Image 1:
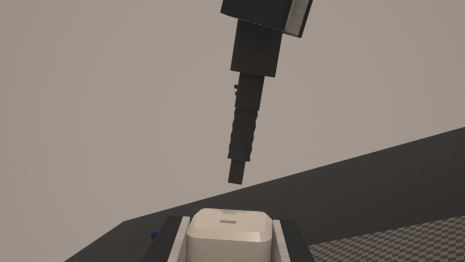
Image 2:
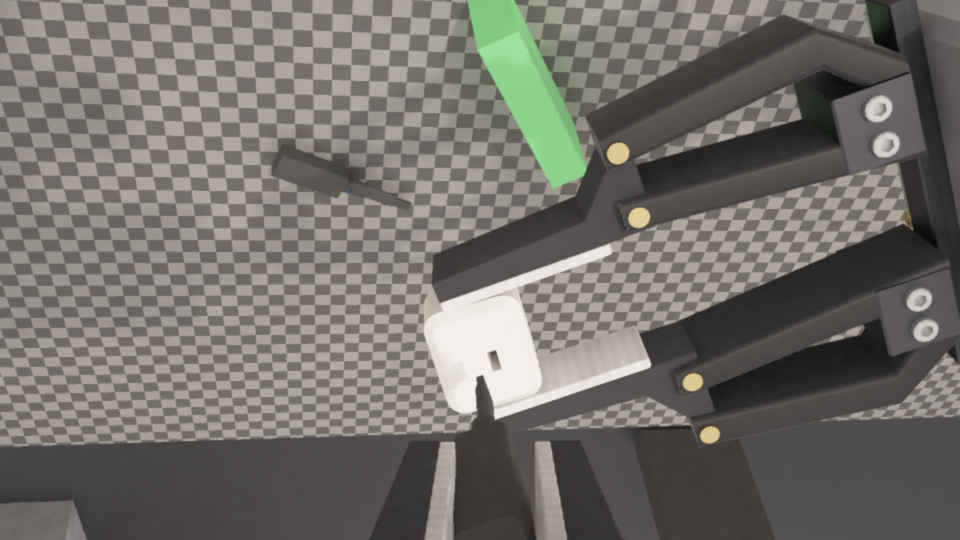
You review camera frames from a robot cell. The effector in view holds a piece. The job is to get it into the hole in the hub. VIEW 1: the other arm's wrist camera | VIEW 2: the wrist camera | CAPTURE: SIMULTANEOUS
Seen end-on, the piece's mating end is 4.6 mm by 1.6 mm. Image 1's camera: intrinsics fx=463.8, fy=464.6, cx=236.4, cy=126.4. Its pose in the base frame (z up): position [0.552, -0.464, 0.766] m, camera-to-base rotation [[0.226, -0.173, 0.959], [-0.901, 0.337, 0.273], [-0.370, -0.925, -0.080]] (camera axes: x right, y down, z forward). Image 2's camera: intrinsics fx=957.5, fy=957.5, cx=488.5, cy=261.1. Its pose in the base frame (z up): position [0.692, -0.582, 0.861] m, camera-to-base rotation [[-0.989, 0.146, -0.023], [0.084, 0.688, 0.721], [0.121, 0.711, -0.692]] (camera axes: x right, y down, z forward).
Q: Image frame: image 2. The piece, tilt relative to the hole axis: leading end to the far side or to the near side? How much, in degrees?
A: 6.9° to the far side
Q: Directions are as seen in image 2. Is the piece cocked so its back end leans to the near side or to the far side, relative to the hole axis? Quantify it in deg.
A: 6.9° to the near side
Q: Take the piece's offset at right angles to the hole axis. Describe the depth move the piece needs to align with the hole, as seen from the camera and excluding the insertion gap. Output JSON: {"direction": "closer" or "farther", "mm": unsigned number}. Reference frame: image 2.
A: {"direction": "farther", "mm": 1.1}
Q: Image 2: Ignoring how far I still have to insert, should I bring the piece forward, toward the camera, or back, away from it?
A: I should bring it back.
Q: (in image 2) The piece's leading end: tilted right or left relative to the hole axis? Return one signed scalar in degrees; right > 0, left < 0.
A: +0.4
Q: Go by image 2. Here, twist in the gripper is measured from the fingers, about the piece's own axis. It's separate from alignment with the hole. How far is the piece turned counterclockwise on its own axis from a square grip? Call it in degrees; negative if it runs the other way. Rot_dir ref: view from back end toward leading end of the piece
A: +19.1
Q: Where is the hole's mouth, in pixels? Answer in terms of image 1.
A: (227, 221)
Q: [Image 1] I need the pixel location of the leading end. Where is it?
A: (234, 183)
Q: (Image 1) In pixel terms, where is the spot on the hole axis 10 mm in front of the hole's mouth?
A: (228, 191)
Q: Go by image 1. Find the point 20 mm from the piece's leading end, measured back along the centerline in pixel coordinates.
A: (244, 122)
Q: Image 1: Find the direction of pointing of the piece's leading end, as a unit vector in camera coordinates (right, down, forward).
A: [-0.15, 0.97, 0.19]
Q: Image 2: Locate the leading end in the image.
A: (483, 384)
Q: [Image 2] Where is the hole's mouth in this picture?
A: (494, 360)
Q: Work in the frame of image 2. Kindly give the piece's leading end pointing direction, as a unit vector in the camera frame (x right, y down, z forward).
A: [-0.04, -0.26, 0.97]
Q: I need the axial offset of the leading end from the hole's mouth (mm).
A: 12.1
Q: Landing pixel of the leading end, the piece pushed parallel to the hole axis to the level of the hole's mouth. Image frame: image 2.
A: (480, 358)
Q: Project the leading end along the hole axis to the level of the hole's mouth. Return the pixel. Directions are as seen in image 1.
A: (233, 218)
